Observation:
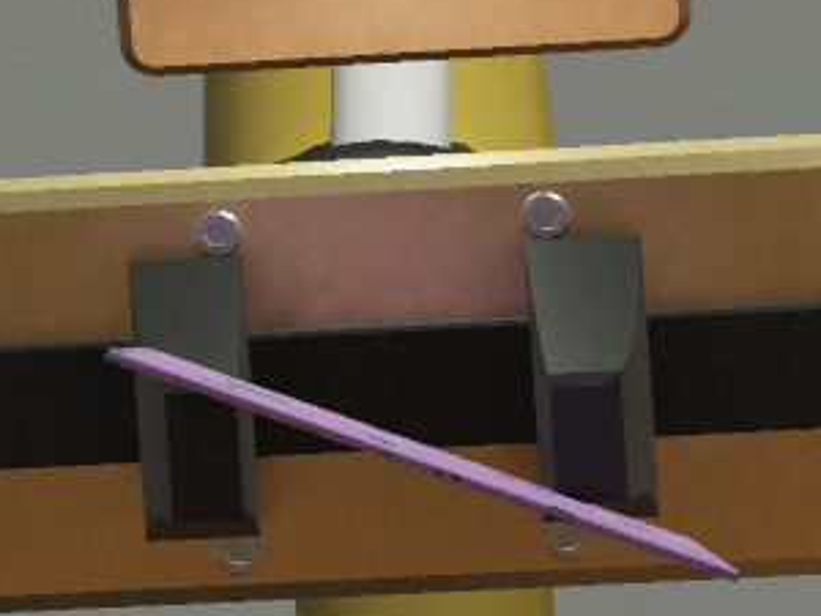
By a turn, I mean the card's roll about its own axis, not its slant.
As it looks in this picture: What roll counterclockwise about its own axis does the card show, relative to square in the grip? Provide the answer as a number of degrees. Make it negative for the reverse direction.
-22

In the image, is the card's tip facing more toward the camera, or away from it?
Toward

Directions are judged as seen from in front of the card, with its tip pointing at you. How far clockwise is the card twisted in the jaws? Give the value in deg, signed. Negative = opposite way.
22
